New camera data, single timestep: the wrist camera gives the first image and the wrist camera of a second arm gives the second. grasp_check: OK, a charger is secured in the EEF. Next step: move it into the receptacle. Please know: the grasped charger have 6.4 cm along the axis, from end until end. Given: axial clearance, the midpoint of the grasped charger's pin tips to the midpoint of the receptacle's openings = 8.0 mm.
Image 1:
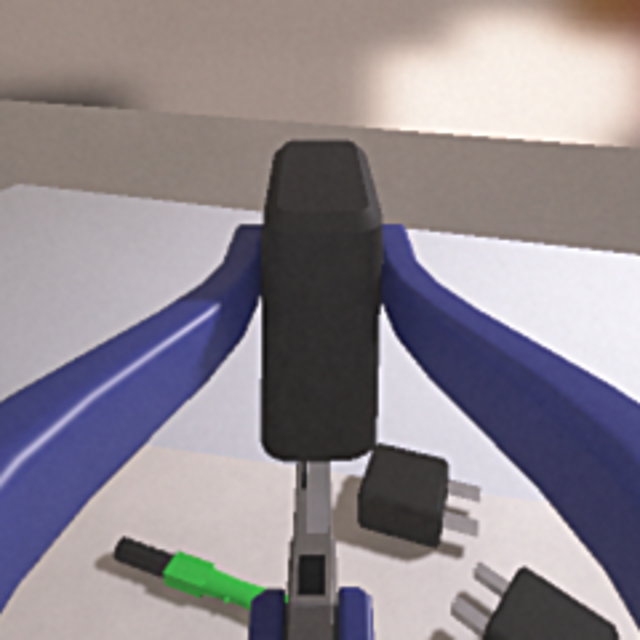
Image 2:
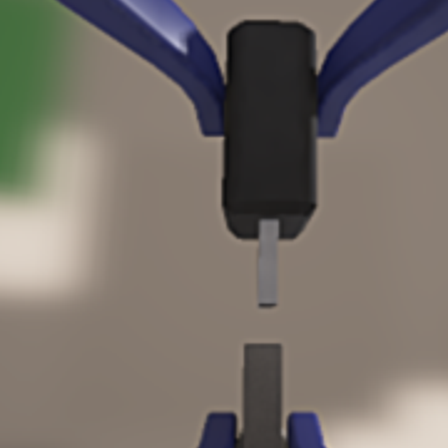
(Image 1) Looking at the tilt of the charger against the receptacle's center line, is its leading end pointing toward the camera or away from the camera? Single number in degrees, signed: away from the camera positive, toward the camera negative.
1.8
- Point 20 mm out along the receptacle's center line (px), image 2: [264, 255]
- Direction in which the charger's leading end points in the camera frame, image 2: [-0.01, 0.98, -0.22]
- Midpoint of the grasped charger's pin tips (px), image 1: [316, 469]
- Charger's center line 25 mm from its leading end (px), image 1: [318, 356]
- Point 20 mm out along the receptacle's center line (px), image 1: [313, 426]
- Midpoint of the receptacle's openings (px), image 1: [312, 520]
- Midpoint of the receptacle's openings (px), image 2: [263, 343]

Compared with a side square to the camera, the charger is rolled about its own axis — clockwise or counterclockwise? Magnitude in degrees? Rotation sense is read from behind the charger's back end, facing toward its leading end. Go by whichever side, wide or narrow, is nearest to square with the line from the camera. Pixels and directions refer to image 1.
1.4 degrees counterclockwise

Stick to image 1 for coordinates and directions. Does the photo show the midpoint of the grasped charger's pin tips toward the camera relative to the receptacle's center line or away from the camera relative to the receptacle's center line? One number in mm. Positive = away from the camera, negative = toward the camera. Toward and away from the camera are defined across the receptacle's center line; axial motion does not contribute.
3.1
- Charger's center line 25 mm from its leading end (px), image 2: [267, 205]

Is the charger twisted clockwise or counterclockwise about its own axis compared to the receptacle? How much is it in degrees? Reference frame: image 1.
1.3 degrees counterclockwise

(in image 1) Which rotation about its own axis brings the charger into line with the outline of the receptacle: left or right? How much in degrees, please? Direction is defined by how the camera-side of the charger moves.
1.3 degrees left
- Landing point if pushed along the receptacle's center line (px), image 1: [316, 506]
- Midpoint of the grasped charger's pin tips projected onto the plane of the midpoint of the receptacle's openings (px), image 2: [265, 343]
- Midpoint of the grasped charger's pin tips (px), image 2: [266, 308]

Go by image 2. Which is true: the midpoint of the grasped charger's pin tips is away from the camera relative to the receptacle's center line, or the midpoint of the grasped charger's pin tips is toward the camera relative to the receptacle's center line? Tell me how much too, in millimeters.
3.1 mm away

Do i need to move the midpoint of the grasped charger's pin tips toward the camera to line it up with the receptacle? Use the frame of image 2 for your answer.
Yes
